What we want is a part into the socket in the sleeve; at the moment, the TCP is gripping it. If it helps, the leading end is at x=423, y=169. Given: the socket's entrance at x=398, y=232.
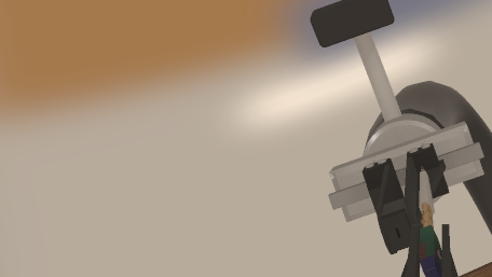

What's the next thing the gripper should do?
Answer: Swing the part's tail end 17° up in the image, pivoting on its leading end. Roll it 5° clockwise, as seen from its tail end. Shift the part 10.6 mm left and 27.4 mm down in the image. Then slide it straight in.
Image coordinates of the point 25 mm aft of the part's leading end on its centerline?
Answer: x=426, y=201
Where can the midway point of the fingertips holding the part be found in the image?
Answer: x=430, y=240
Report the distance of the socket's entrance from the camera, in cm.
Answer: 24.4 cm
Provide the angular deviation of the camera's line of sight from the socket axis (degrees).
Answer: 17°
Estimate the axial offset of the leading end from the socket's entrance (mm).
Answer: 3.5 mm
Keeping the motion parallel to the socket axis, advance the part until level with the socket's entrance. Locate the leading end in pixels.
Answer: x=423, y=167
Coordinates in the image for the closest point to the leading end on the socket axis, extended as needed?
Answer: x=397, y=235
